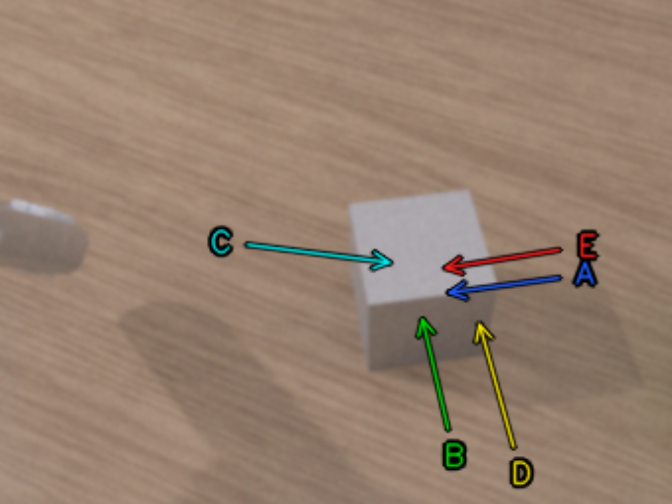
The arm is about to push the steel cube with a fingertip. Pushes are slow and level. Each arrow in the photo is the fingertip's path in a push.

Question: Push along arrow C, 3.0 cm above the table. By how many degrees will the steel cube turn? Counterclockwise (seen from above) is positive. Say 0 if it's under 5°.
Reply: 0

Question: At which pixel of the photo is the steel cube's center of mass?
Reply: (418, 281)

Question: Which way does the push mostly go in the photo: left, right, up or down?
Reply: right

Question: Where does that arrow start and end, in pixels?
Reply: From (247, 244) to (389, 262)
